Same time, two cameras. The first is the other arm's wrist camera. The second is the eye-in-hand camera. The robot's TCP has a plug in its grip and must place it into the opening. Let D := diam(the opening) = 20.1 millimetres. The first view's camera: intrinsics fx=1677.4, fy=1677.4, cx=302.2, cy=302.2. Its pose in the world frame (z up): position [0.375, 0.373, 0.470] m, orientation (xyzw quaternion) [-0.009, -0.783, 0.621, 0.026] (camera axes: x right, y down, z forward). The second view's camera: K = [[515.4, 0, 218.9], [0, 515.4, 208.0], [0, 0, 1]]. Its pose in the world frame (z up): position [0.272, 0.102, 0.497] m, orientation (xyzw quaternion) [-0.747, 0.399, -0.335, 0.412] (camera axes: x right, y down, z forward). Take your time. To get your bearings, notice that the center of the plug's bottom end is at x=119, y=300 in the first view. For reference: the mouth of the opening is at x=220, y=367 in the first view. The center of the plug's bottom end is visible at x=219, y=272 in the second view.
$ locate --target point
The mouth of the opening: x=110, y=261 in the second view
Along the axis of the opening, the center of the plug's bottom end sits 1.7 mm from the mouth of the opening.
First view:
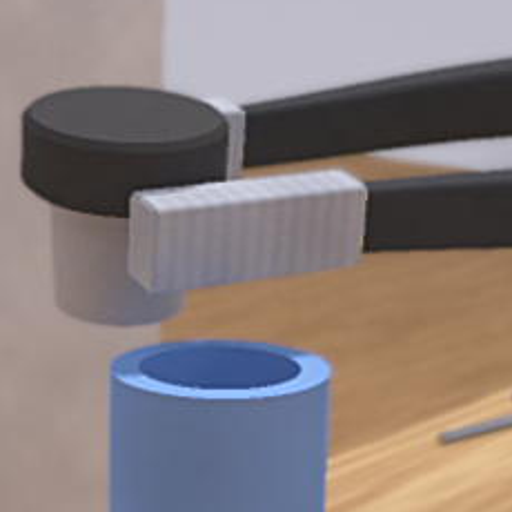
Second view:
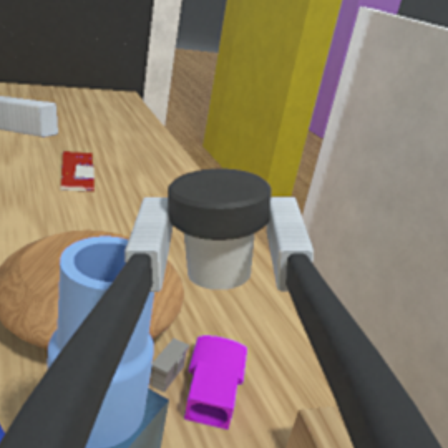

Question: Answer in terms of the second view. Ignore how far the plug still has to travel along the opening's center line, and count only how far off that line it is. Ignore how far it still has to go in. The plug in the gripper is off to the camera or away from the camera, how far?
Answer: To the camera, 1 mm.

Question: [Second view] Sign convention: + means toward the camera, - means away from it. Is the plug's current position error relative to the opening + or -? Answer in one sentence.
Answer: The error is +.

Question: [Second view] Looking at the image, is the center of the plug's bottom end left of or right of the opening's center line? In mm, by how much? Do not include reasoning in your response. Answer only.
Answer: 31 mm right

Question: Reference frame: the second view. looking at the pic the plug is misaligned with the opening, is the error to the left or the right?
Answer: to the right

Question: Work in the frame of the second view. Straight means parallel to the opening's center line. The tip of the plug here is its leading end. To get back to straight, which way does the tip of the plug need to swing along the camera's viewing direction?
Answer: Away from the camera

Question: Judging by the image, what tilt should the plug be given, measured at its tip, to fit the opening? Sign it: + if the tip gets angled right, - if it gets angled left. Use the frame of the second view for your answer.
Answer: -10°

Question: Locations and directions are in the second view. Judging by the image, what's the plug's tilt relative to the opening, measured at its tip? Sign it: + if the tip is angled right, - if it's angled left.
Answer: 10°
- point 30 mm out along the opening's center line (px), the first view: x=225, y=123
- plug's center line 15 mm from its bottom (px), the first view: x=123, y=197
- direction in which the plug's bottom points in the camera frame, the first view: [-0.08, 0.92, 0.39]
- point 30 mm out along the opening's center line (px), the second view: x=119, y=163
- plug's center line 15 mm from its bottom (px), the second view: x=219, y=225
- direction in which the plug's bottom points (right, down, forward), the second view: [0.00, 0.92, 0.40]
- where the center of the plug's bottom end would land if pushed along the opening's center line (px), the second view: x=218, y=277
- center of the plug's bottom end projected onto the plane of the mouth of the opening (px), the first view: x=119, y=312

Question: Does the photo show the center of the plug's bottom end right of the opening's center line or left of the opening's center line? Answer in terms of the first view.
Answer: left

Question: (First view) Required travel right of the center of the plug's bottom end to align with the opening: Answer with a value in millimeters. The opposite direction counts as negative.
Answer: 13

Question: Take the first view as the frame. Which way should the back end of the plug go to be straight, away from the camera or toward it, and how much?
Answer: Away from the camera, 10 degrees.
